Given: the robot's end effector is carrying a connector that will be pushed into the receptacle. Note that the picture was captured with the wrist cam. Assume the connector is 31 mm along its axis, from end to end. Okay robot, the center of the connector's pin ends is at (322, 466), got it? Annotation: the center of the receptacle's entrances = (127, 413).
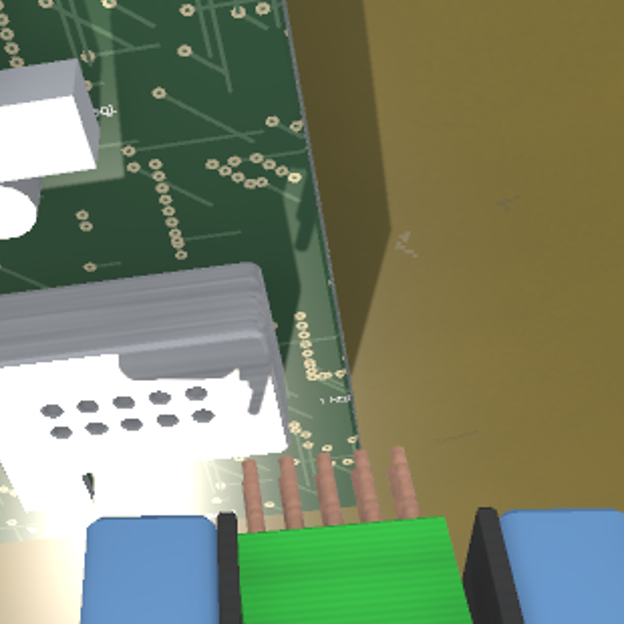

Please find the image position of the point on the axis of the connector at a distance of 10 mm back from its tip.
(341, 573)
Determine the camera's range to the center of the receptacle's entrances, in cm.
11.2 cm
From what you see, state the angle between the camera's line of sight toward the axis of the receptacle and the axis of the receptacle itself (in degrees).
55°
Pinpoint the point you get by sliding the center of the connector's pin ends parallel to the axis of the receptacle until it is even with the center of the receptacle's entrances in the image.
(318, 435)
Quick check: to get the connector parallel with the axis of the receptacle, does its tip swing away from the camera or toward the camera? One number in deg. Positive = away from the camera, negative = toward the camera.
+4
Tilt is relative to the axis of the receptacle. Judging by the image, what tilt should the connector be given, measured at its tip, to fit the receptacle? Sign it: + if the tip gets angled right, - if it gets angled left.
4°
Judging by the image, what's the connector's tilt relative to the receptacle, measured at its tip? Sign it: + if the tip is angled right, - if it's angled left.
-4°
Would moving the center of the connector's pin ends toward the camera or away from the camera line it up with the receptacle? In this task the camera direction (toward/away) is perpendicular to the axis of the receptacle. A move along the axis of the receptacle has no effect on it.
toward
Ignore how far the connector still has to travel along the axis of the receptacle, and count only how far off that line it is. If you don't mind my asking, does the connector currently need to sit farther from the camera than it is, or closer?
closer
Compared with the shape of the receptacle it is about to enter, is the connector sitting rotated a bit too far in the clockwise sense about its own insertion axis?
Yes
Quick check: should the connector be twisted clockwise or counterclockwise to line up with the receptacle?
counterclockwise
